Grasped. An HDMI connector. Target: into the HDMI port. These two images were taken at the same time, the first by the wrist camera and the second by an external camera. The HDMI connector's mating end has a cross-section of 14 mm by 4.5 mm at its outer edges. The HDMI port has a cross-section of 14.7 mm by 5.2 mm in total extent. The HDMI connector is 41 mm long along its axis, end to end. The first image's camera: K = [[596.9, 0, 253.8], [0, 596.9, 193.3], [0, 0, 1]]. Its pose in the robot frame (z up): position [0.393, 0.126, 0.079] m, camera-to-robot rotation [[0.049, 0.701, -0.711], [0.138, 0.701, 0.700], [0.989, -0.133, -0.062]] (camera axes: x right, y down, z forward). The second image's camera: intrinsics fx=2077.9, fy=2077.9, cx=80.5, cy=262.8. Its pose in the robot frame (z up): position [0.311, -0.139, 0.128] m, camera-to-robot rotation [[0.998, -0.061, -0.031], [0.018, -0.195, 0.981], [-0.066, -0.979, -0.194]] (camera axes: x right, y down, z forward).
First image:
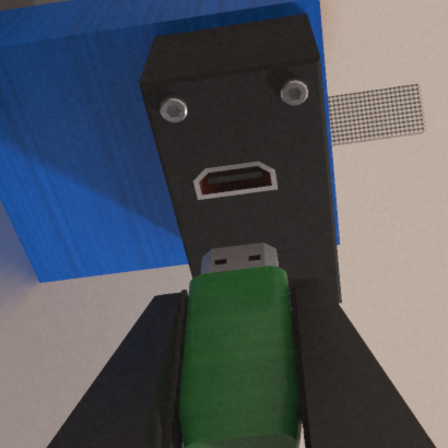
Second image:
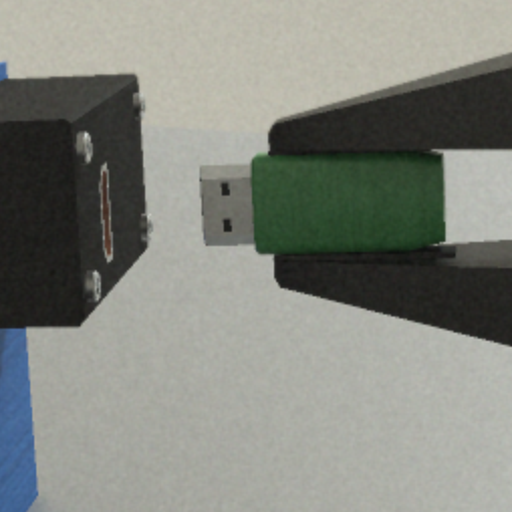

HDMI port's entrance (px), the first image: [234, 179]
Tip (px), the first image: [239, 254]
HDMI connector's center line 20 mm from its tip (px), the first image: [240, 334]
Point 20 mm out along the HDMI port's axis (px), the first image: [234, 241]
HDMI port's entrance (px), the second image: [105, 214]
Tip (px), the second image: [203, 205]
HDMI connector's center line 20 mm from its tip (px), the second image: [320, 201]
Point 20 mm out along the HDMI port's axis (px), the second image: [222, 210]
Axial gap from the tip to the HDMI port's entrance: 0.0158 m
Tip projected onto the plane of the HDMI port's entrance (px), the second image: [112, 208]
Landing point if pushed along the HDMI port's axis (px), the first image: [239, 205]
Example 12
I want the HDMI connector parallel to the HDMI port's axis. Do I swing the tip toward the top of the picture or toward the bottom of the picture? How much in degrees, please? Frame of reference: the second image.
0 degrees
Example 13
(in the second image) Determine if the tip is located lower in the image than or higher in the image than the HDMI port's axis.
Higher
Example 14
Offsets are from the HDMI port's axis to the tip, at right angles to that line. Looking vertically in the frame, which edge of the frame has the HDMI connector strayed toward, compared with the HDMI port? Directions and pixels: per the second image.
The top edge
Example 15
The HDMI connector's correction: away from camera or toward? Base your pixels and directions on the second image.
Toward the camera.
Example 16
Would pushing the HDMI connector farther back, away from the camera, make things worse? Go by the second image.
Yes
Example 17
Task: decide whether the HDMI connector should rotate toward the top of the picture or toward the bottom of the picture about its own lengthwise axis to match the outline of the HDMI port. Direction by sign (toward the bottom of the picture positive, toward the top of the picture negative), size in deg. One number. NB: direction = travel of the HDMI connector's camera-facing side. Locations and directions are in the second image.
1
